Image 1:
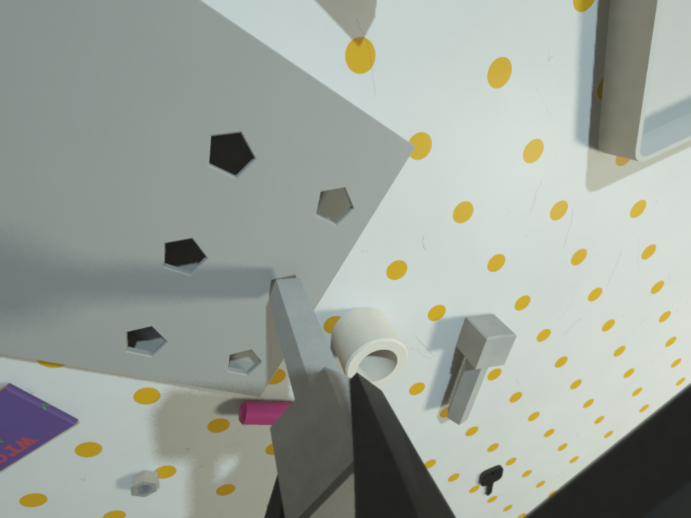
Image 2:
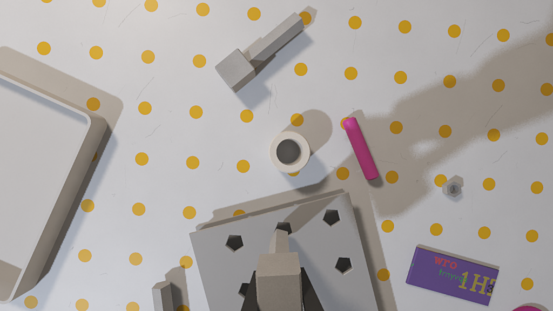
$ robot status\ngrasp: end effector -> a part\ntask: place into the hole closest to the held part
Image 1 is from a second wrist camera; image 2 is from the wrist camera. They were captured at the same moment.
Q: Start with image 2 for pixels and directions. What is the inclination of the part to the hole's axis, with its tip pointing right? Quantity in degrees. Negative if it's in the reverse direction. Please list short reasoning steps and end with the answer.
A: Tip at [280, 237]
50 mm back along its center line: [279, 266]
If it were straight, that would be at [283, 267]
The difference has a component of 3.1 px left
At about 1.69 px/mm, that's 3.1 / 1.69 = 1.8 mm
Its rear end leans asin(1.8 / 50) = 2° that way, so its tip points right
So: +2
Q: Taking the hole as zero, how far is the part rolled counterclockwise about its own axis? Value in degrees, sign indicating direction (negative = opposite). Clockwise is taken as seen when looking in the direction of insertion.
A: -11
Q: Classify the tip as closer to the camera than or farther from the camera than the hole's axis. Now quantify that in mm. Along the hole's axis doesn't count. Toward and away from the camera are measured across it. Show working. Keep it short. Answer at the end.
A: Image 2: tip at [280, 237], hole at [283, 230]
Image 1: tip at [287, 292], hole at [285, 290]
Let g be the gap along the axis, d the offset away from image 2's camera, and s the offset to the right in image 2
s ≈ -3.5 mm
In image 2 it looks 5.2 mm out along the axis: 0.31 g + 0.95 d + 0.02 s = 5.2
In image 1 it looks 0.9 mm out along the axis: 0.56 g - 0.6 d + 0.57 s = 0.9
Solving: g = 8.2 mm, d = 2.9 mm
So: farther, 2.9 mm
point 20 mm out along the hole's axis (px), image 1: [293, 320]
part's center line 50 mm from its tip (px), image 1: [321, 388]
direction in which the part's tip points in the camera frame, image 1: [-0.32, -0.45, 0.83]
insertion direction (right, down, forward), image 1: [-0.29, -0.47, 0.84]
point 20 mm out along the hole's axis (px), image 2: [284, 238]
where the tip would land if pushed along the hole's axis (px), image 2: [279, 234]
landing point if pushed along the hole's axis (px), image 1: [284, 281]
